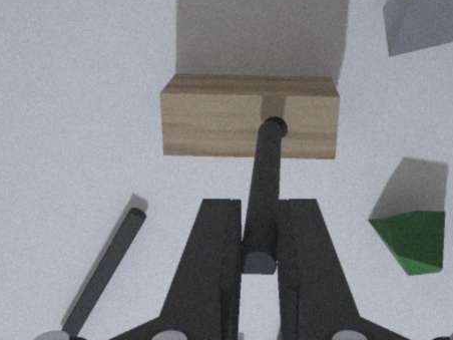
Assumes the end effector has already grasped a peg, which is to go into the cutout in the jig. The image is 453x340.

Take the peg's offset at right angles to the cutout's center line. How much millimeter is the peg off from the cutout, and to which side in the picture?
1.6 mm to the left
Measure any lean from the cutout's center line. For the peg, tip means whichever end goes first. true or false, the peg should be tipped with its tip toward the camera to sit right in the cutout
false
